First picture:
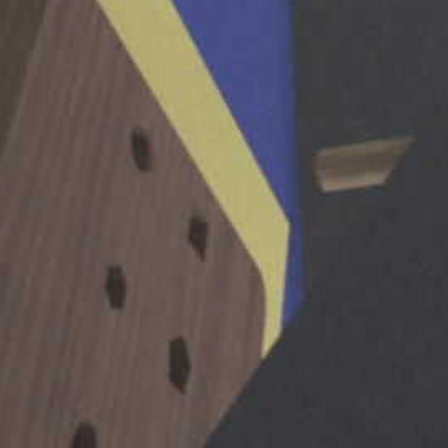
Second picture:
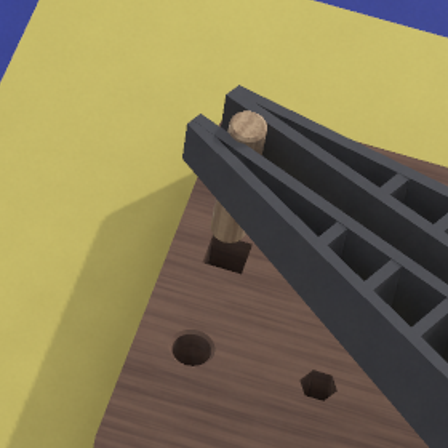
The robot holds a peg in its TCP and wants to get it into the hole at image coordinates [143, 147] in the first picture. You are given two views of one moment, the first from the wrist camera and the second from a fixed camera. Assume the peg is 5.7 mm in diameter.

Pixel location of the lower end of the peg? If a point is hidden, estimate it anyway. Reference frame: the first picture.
(320, 171)
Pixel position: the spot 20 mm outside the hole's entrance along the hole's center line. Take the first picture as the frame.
(289, 128)
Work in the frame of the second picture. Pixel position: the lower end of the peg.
(228, 229)
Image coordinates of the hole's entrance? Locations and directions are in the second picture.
(192, 348)
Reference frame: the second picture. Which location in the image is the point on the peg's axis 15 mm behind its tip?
(238, 175)
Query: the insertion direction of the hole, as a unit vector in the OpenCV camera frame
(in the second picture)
[-0.09, 0.62, 0.78]
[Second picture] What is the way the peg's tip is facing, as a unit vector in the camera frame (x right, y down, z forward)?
[-0.09, 0.54, 0.84]
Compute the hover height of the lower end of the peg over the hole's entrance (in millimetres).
22.1
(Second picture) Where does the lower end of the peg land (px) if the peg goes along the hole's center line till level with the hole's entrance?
(214, 314)
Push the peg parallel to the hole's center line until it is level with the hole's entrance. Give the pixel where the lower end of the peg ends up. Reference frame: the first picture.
(164, 190)
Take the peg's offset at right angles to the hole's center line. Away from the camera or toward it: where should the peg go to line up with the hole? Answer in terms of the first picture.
Toward it
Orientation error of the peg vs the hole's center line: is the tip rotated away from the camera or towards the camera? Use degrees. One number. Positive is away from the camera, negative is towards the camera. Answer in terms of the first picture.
5
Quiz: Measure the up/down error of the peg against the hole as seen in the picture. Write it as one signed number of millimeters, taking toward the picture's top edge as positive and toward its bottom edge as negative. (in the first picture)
-6.1 mm
